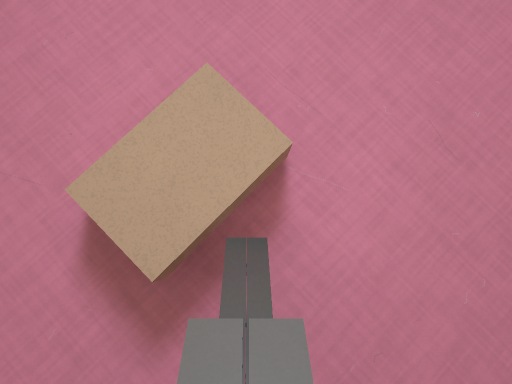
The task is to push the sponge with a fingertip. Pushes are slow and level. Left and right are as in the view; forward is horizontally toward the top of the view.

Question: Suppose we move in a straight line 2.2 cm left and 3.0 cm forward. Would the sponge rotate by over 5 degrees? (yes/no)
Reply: no
